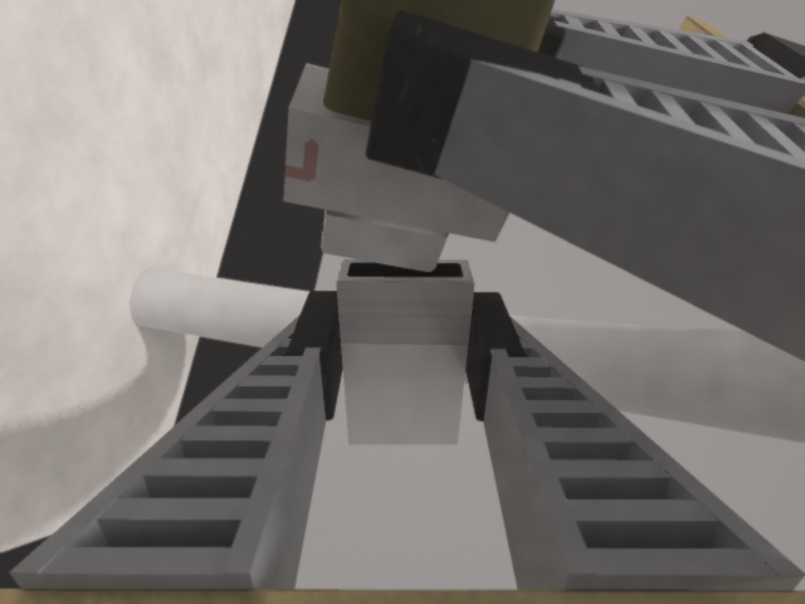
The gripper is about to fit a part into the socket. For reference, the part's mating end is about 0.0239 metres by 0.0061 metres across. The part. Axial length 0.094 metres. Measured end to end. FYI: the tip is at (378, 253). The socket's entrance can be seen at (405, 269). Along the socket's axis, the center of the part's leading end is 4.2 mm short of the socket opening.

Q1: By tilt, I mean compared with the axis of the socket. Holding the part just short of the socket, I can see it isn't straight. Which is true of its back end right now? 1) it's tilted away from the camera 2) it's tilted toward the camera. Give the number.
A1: 2

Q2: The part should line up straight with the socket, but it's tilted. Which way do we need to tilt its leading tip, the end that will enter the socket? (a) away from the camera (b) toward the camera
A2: b

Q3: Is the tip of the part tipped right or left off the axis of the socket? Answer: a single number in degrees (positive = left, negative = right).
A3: 13

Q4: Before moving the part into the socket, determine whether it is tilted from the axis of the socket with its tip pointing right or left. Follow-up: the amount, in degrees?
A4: Left, 13°

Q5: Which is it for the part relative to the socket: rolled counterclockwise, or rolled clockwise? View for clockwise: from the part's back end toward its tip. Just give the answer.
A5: Counterclockwise

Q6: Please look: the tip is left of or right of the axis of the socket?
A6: Left

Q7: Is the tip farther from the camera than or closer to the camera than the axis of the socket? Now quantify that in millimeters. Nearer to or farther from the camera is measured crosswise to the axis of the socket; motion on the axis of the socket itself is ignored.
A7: Closer, 0.8 mm

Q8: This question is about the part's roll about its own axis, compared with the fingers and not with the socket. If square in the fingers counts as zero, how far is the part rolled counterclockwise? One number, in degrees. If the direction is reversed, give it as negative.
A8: 6

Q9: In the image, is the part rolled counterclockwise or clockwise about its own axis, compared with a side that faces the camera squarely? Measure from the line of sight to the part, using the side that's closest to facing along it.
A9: Counterclockwise
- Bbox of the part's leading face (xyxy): [322, 235, 431, 272]
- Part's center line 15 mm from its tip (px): (394, 194)
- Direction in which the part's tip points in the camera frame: [-0.23, 0.66, 0.71]
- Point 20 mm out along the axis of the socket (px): (406, 177)
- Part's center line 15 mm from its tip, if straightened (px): (377, 182)
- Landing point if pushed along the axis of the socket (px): (379, 271)
